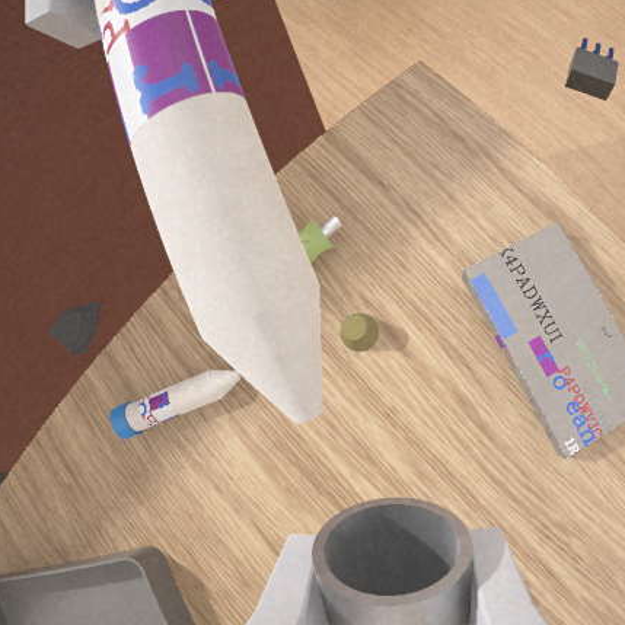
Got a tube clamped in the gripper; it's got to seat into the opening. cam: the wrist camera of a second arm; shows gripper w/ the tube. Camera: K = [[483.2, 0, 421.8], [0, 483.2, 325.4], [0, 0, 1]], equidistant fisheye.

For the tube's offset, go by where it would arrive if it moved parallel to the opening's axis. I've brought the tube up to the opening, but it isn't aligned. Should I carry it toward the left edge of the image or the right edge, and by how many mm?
The right edge, 11 mm
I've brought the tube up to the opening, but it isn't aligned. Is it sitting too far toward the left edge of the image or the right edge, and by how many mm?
The left edge, 11 mm
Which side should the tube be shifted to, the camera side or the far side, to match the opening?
The camera side, 9 mm.
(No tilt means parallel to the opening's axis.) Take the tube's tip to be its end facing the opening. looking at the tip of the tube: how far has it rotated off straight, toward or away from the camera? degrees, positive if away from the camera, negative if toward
-12.2°
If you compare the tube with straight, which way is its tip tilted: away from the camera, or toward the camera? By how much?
Toward the camera, 12.2 degrees
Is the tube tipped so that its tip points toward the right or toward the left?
Its tip points toward the right.
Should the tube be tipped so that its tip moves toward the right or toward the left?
Its tip should move toward the left.
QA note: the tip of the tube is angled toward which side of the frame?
Right
